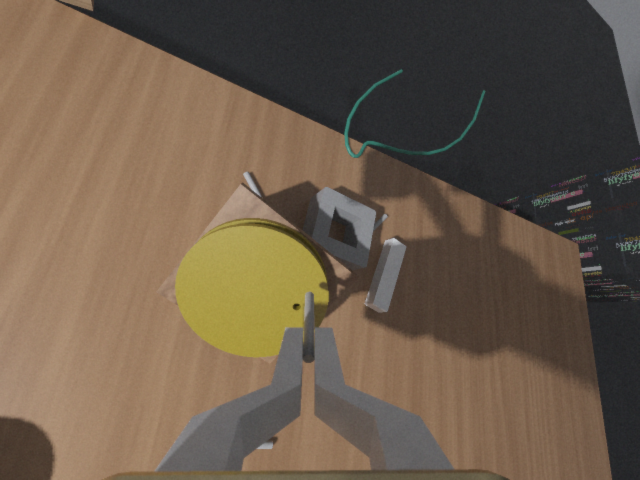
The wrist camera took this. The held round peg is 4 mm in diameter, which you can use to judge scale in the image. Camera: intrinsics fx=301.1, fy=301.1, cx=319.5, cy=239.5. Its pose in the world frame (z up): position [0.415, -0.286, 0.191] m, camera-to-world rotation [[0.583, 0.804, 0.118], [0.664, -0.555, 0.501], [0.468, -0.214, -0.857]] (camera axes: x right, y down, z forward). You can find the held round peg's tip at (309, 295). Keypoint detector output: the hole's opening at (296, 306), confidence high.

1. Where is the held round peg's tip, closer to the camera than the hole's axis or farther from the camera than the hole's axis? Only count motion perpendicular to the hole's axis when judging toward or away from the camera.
closer

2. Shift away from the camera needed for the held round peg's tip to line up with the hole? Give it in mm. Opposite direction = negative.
17

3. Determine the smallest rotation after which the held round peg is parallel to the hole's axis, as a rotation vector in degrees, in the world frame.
[0, 0, 0]

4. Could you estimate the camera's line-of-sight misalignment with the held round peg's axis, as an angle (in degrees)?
32

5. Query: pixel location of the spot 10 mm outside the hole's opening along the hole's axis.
(295, 318)

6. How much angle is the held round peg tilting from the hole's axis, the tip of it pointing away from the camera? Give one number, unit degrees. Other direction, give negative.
0

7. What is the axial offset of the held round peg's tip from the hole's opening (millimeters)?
15

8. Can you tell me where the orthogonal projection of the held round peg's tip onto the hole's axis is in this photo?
(295, 324)

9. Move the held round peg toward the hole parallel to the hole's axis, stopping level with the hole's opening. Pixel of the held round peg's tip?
(309, 279)

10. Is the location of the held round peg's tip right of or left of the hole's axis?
right

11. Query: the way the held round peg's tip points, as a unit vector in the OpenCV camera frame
[-0.02, -0.37, 0.93]

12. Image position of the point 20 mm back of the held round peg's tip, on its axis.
(309, 322)

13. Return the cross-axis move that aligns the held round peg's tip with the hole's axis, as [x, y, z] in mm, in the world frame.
[8.7, -10.2, -11.5]

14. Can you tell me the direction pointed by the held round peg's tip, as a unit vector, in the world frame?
[-0.20, 0.65, -0.73]
